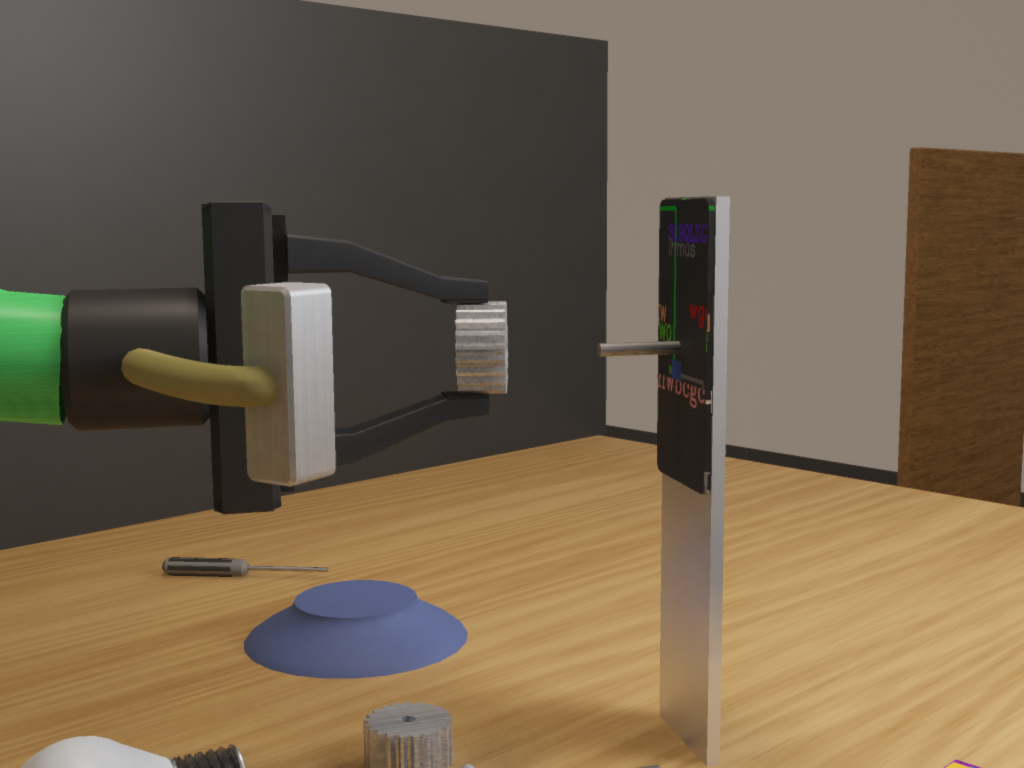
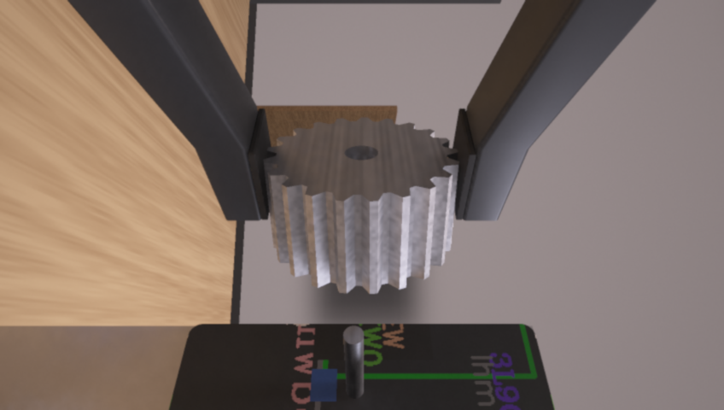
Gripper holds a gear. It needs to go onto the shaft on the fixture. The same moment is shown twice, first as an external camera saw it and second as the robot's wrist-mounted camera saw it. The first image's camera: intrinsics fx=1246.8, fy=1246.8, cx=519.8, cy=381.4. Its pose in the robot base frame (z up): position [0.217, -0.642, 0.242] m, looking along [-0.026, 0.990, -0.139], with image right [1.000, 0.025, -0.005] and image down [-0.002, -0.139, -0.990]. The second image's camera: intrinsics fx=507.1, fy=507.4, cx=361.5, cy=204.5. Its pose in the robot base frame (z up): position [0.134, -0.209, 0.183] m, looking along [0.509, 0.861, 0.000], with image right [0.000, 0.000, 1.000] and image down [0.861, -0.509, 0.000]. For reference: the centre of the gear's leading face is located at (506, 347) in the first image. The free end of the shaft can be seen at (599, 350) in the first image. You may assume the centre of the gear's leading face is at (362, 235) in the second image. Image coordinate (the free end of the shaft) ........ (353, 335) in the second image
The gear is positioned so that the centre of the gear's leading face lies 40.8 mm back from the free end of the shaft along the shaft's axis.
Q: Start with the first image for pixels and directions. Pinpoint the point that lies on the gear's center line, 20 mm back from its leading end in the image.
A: (459, 347)
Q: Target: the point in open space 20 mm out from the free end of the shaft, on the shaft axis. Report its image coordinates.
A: (554, 351)
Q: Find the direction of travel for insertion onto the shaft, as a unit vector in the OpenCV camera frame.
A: [0.97, -0.04, 0.25]
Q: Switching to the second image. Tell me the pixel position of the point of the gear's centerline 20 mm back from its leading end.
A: (361, 153)
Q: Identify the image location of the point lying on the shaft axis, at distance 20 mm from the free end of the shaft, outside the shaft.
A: (352, 295)
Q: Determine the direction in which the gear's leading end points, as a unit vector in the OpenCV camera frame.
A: [0.01, 0.86, 0.51]
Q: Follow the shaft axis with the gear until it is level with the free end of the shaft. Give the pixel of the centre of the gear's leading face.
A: (362, 329)
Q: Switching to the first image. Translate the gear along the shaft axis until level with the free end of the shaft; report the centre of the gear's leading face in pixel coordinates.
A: (597, 344)
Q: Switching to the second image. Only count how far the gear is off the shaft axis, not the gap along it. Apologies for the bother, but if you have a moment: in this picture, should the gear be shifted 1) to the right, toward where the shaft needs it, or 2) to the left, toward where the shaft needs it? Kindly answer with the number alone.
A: 2
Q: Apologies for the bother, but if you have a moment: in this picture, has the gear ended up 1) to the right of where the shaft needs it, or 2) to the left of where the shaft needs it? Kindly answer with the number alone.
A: 1
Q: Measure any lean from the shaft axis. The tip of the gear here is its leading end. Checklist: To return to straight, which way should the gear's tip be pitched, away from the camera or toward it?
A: The tip should be pitched 16° away from the camera.
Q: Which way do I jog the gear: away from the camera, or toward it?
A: toward
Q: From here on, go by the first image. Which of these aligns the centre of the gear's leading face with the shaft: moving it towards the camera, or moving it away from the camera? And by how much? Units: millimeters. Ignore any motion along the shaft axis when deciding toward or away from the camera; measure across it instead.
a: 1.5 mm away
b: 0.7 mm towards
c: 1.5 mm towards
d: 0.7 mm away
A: c
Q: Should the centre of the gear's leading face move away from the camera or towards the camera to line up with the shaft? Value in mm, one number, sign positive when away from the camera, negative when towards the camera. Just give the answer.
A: -1.5
